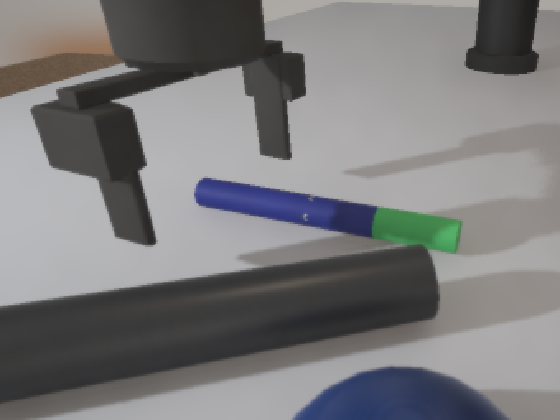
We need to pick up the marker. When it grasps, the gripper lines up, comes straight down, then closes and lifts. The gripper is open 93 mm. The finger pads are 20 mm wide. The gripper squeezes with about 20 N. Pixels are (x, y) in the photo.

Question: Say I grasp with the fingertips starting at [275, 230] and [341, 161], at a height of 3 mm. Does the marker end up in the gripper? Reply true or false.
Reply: true
